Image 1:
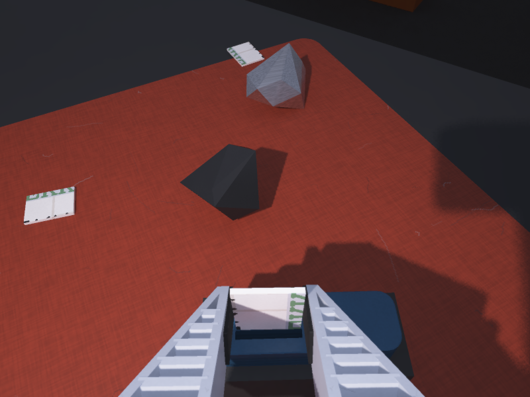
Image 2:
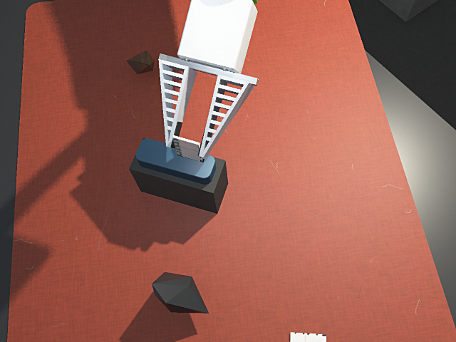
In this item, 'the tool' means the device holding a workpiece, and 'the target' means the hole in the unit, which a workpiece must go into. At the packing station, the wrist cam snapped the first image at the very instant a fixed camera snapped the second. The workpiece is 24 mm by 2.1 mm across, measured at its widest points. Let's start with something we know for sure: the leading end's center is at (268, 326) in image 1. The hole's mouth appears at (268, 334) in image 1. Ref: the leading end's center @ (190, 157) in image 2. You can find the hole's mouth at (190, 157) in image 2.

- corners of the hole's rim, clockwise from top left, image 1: (235, 330), (301, 328), (302, 337), (235, 339)
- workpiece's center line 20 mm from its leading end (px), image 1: (268, 305)
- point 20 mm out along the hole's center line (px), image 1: (268, 312)
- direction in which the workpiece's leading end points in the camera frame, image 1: [0.01, 0.62, 0.79]
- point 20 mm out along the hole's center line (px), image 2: (188, 146)
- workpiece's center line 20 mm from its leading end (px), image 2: (187, 146)
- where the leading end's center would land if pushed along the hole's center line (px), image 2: (190, 158)
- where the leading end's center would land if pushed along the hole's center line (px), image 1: (268, 329)
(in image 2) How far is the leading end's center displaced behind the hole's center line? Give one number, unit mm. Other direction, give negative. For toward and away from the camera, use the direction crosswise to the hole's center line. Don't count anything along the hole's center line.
-1.5
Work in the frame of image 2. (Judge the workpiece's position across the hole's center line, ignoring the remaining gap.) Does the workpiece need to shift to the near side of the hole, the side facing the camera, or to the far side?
far
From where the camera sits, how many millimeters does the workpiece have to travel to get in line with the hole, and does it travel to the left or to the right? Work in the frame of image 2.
0.9 mm, to the right
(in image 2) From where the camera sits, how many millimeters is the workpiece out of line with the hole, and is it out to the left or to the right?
0.9 mm, to the left
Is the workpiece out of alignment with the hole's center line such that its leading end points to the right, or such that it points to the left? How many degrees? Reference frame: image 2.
0.8 degrees left
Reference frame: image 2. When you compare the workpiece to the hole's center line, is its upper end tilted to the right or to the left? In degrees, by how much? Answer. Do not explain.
0.8 degrees right
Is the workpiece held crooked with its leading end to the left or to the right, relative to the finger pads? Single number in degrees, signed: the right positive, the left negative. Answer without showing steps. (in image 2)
-0.1
